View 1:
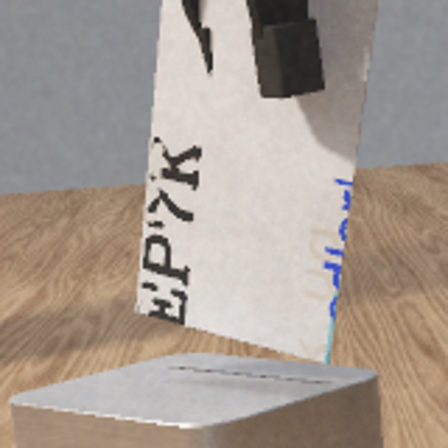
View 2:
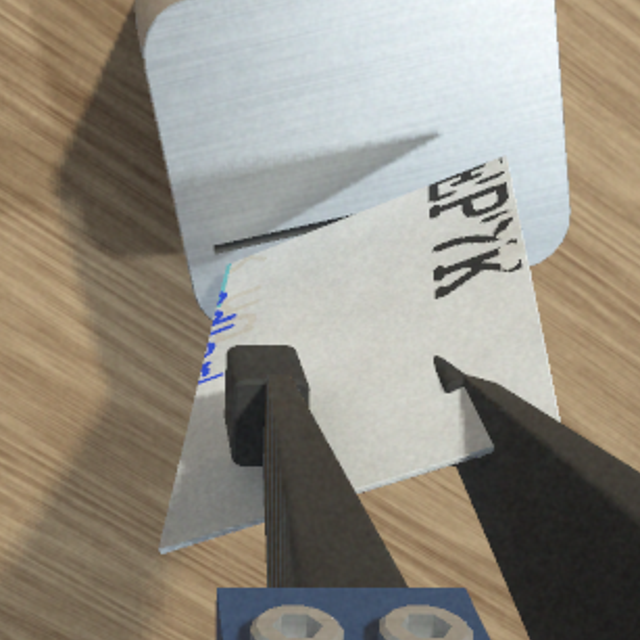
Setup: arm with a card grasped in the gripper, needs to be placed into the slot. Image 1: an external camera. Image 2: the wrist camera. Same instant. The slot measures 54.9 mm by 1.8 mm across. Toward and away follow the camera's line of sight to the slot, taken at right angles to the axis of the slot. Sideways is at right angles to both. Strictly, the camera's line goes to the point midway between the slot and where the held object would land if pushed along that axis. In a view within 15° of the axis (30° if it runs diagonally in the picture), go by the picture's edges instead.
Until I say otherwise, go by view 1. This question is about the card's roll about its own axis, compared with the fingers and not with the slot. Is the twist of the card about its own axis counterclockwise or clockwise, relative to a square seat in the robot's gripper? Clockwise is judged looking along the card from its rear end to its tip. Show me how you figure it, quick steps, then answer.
Across its tip, its midline runs from (141, 313) to (323, 363)
Square in the fingers, that would run from (176, 308) to (289, 370)
So it's rolled about 28° counterclockwise
Final answer: Counterclockwise
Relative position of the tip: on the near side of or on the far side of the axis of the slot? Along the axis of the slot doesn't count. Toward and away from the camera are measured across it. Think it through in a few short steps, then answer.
View 1: tip at (230, 337), slot at (246, 374)
View 2: tip at (361, 214), slot at (355, 218)
Let g be the gap along the axis, d the offset away from view 1's camera, and s the offset to the right in view 1
s ≈ -3.0 mm
In view 1 it looks 9.3 mm out along the axis: 0.98 g + 0.19 d = 9.3
In view 2 it looks -0.1 mm out along the axis: 0.37 g + 0.84 d + 0.39 s = -0.1
Solving: g = 10.1 mm, d = -3.2 mm
Final answer: Near side
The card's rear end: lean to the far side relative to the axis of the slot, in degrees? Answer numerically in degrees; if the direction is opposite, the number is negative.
-6
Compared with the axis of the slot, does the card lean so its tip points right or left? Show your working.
Tip at (230, 337)
50 mm back along its center line: (253, 130)
If it were straight, that would be at (210, 126)
The difference has a component of 42.2 px right
At about 4.29 px/mm, that's 42.2 / 4.29 = 9.8 mm
Its rear end leans asin(9.8 / 50) = 11° that way, so its tip points left
Final answer: Left
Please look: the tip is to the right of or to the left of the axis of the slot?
Left
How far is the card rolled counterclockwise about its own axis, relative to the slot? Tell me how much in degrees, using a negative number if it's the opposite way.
+15
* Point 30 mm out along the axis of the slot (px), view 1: (234, 253)
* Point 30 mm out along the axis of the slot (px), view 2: (388, 274)
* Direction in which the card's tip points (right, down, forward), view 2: [0.17, -0.53, 0.83]
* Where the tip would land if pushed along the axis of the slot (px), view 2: (350, 197)
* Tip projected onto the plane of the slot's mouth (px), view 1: (234, 378)
